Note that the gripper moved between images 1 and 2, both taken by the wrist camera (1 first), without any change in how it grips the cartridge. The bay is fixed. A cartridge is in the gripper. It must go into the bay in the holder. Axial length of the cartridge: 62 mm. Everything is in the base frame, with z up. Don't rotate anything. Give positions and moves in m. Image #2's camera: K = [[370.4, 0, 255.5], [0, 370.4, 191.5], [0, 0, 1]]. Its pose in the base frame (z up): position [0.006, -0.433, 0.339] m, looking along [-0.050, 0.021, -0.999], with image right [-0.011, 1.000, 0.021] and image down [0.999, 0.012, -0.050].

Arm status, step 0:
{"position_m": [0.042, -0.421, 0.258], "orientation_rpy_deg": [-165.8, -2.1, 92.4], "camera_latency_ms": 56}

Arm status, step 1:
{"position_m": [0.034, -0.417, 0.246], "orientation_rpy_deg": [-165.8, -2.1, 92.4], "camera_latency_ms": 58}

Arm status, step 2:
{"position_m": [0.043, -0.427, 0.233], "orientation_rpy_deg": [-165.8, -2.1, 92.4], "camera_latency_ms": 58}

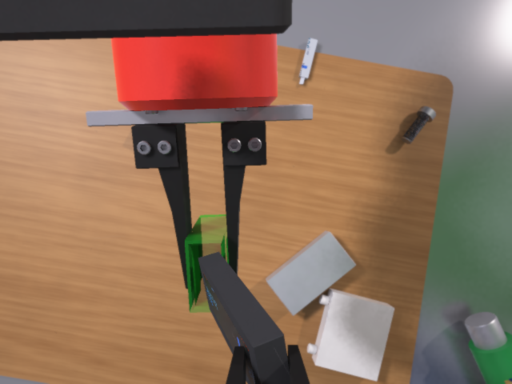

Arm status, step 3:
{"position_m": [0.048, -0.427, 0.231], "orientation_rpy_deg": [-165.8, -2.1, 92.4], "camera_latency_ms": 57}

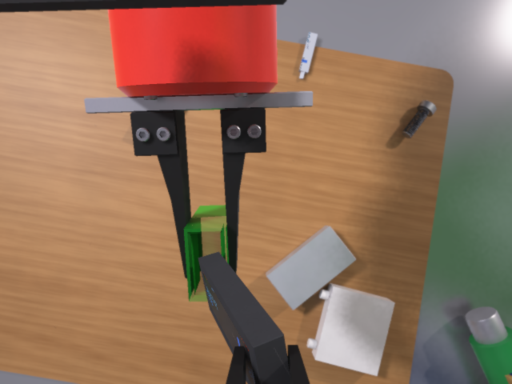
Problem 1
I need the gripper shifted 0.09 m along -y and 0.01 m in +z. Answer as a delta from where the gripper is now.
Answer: [0.000, -0.090, 0.010]
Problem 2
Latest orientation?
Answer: [-165.8, -2.1, 92.4]
